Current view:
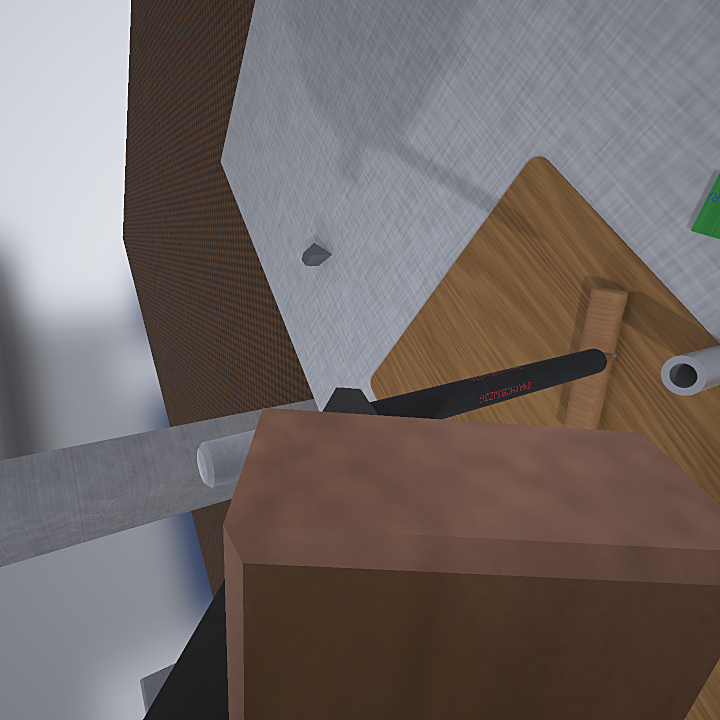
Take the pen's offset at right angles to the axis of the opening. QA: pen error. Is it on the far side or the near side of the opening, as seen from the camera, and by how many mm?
Far side, 3.8 mm
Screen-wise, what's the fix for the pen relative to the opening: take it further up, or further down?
Take it further down on the screen.
